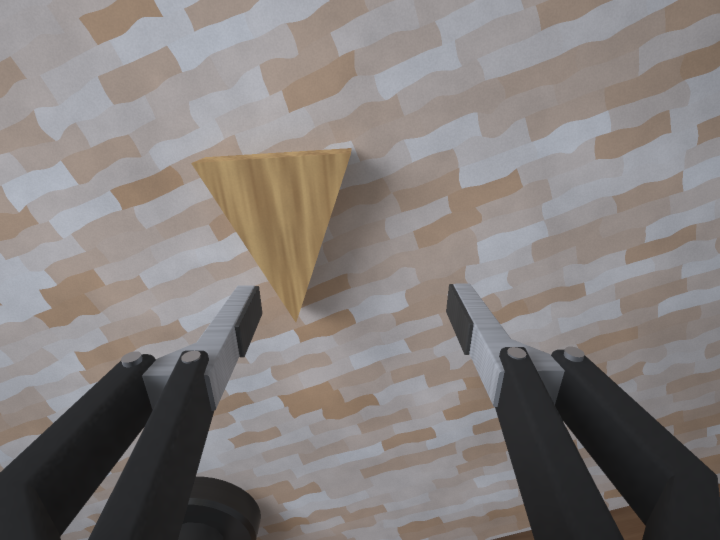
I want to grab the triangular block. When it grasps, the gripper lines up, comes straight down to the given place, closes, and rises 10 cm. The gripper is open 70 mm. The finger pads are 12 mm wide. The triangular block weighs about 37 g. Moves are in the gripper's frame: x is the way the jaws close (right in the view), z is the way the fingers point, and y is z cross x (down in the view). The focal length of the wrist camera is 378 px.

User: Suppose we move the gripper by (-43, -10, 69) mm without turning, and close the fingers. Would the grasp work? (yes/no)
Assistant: yes
